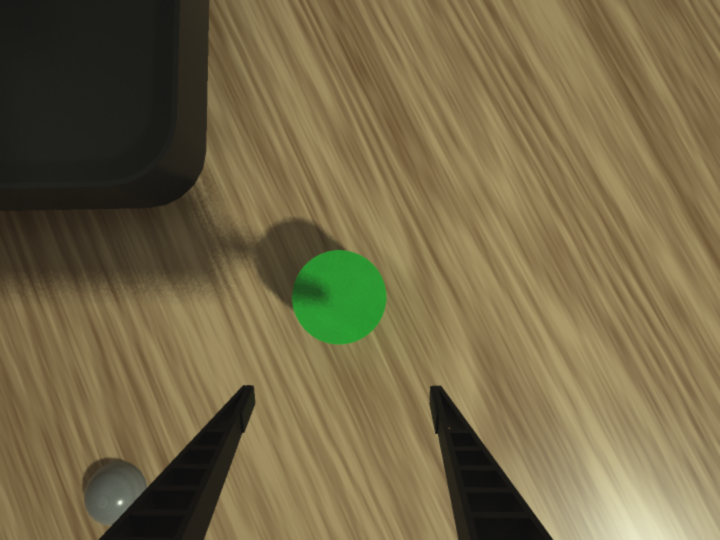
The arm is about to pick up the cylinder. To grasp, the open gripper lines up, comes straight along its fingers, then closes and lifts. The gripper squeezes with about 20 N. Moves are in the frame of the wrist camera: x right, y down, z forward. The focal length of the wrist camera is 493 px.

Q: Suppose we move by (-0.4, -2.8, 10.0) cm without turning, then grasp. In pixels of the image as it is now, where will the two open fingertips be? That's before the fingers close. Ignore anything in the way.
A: (285, 299) and (397, 299)

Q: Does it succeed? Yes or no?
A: Yes

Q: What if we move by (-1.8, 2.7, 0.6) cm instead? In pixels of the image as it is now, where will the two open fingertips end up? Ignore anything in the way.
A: (210, 463) and (378, 464)

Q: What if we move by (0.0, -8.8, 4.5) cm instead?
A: (276, 174) and (415, 173)
